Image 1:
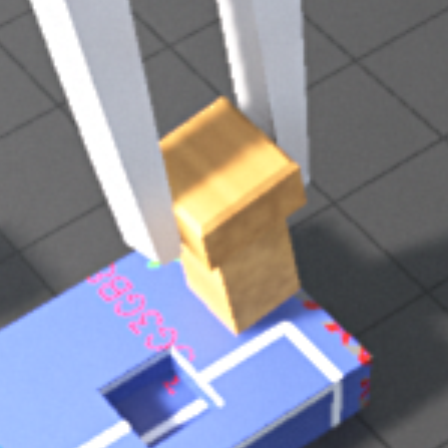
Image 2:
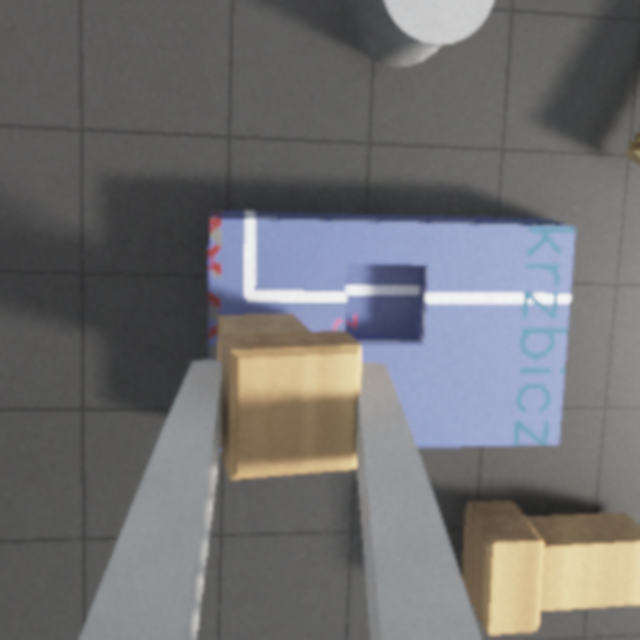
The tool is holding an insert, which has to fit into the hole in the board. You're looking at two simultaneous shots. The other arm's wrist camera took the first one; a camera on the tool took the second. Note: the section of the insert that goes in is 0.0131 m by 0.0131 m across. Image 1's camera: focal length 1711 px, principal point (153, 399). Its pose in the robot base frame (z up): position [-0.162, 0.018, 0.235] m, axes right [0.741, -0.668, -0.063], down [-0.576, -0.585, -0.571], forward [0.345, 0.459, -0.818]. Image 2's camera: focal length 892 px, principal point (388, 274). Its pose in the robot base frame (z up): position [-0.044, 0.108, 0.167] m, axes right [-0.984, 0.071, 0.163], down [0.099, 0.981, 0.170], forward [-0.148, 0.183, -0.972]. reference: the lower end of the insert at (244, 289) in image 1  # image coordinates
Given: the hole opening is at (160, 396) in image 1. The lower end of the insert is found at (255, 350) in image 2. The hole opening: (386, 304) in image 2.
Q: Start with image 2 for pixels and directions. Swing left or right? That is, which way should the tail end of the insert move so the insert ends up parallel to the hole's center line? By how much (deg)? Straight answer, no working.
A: left, 9°

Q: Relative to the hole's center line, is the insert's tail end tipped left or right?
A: right

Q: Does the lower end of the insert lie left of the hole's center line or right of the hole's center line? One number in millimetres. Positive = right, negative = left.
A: -23.4

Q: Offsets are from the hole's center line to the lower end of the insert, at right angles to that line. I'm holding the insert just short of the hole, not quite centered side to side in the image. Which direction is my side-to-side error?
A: Leftward.

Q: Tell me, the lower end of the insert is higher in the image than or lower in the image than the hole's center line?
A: lower
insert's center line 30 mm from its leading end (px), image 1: (216, 180)
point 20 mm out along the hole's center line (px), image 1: (152, 319)
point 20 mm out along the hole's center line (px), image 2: (406, 330)
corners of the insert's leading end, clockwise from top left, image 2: (220, 317), (289, 315), (288, 381), (219, 385)
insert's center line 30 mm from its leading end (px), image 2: (290, 403)
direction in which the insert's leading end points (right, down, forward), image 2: [-0.31, -0.17, 0.94]
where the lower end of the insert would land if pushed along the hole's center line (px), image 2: (254, 348)
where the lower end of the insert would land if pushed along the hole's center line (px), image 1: (244, 293)
